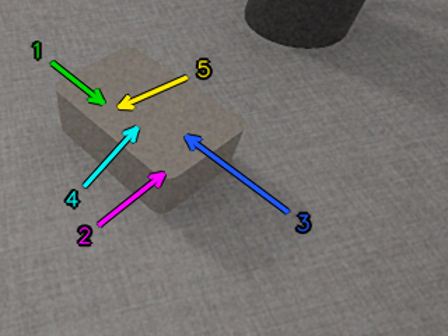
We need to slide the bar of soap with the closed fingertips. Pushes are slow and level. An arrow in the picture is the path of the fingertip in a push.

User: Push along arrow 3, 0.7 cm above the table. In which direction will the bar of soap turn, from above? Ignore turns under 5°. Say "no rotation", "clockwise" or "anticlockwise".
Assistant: anticlockwise
